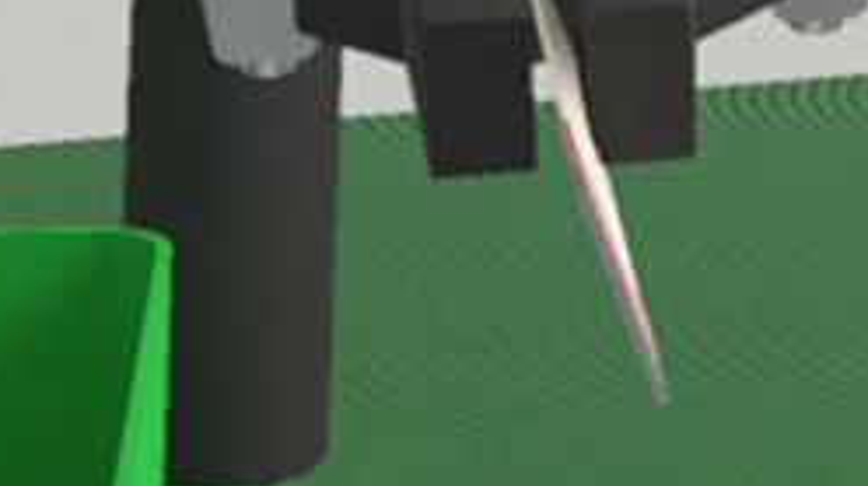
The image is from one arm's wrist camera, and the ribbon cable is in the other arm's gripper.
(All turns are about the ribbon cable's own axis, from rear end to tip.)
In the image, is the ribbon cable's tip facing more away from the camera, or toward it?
Toward

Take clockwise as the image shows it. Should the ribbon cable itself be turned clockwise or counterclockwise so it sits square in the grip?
Clockwise
